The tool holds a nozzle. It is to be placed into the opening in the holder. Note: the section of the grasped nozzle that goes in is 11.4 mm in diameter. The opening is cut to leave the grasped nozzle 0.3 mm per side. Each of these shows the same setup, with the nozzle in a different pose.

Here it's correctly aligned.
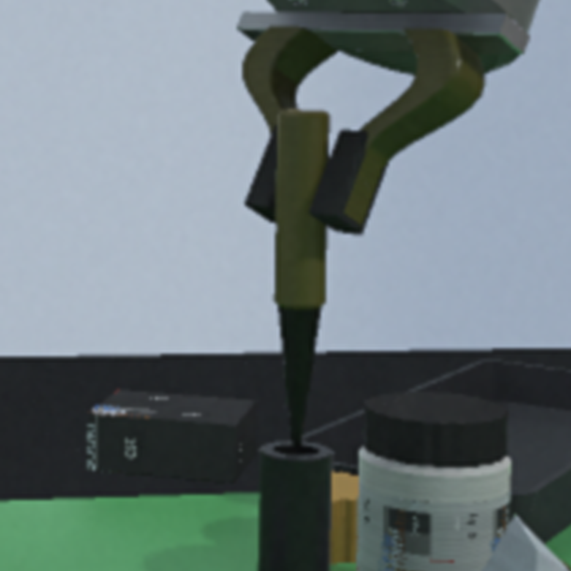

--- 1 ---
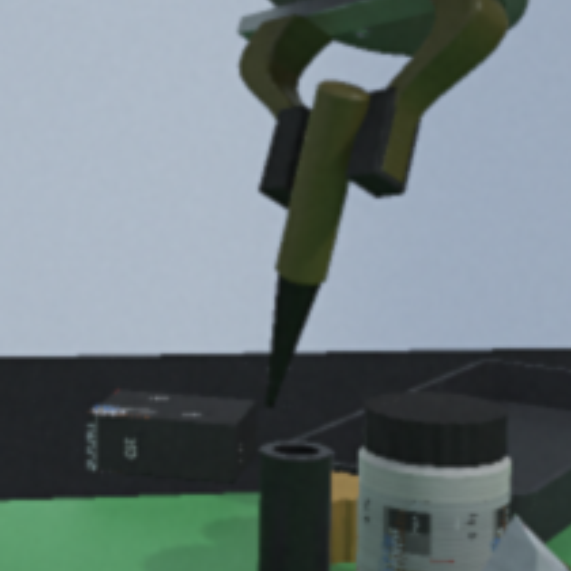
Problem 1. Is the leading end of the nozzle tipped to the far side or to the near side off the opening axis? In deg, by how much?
Far side, 12 degrees
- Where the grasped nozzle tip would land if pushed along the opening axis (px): (268, 449)
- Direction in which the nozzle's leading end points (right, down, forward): [-0.19, 0.95, 0.25]
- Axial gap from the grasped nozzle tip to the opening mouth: 11.2 mm

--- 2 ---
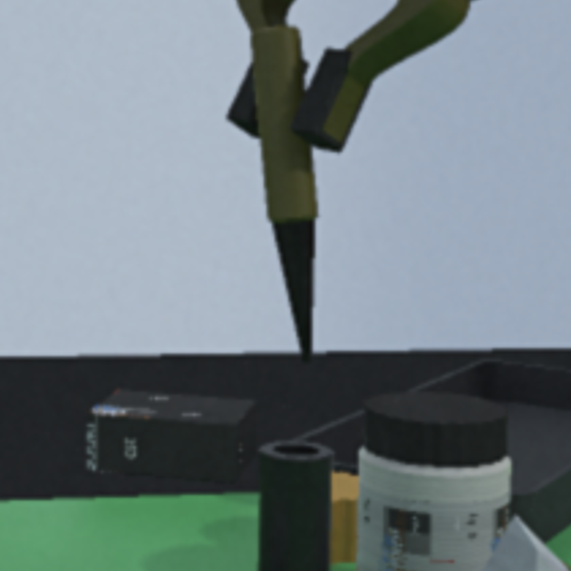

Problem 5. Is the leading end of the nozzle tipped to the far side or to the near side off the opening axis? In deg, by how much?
Near side, 7 degrees
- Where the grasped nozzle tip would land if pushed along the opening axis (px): (305, 451)
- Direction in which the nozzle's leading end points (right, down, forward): [0.09, 0.99, -0.09]
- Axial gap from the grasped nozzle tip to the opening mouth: 22.7 mm

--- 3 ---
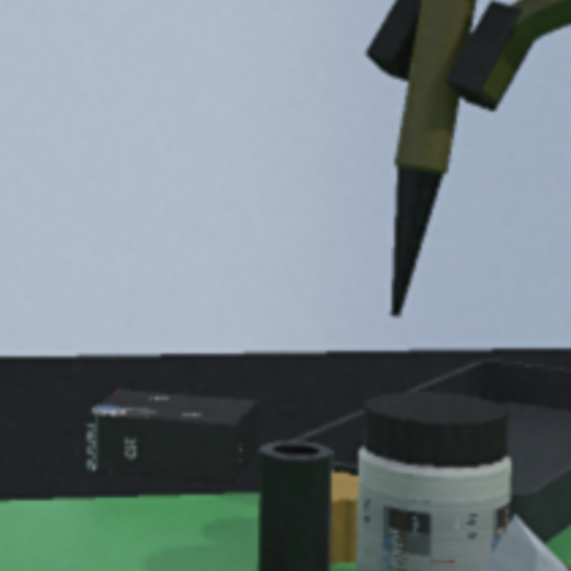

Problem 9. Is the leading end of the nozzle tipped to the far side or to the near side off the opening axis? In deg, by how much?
Near side, 10 degrees
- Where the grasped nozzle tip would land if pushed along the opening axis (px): (391, 470)
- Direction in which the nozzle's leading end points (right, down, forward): [-0.19, 0.98, -0.11]
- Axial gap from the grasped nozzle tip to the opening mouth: 37.7 mm

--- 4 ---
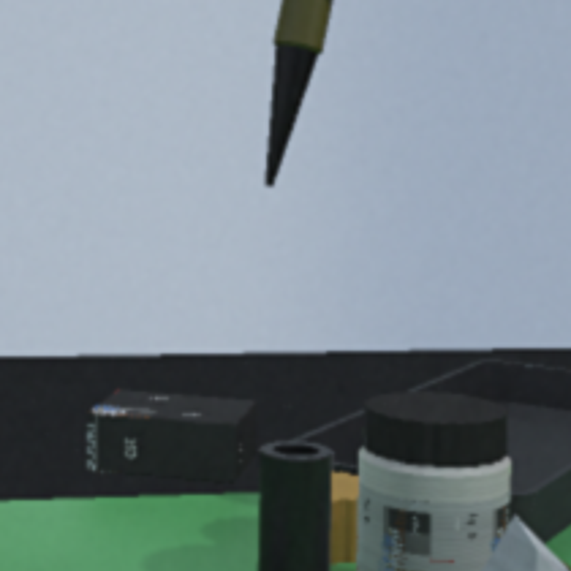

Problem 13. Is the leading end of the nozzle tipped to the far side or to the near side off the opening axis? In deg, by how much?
Near side, 12 degrees
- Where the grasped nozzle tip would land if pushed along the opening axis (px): (263, 446)
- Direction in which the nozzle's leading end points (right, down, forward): [-0.22, 0.96, -0.16]
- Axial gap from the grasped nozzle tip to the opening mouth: 67.1 mm

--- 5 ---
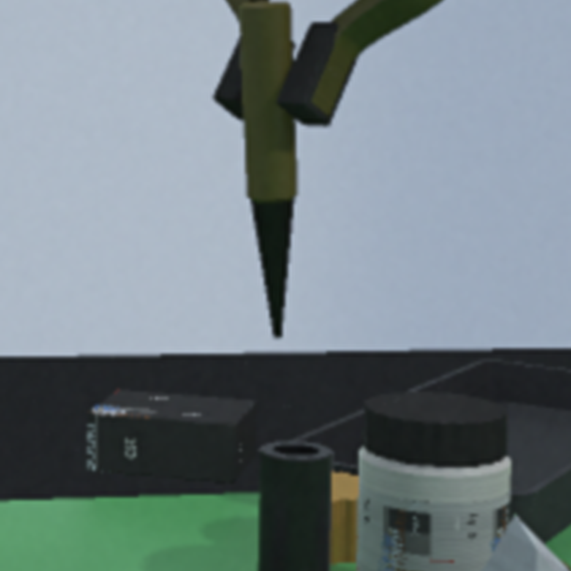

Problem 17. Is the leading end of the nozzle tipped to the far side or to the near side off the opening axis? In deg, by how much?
Far side, 4 degrees
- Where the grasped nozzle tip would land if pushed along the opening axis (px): (275, 447)
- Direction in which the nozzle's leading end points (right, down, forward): [0.05, 0.99, 0.09]
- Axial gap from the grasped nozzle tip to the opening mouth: 28.4 mm
